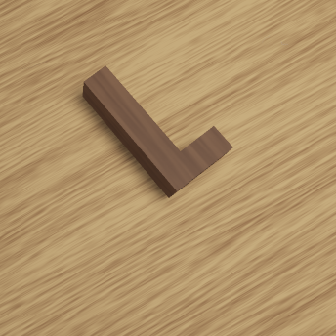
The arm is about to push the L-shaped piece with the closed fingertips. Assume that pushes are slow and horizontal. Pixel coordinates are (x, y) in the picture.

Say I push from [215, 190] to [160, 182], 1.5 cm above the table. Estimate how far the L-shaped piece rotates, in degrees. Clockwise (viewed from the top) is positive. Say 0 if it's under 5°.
18
